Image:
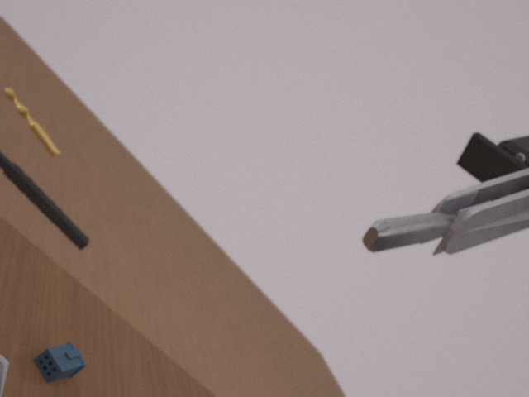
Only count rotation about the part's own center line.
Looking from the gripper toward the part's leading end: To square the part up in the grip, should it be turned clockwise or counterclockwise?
clockwise

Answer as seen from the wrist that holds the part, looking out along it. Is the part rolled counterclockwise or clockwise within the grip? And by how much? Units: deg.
4.6 degrees counterclockwise
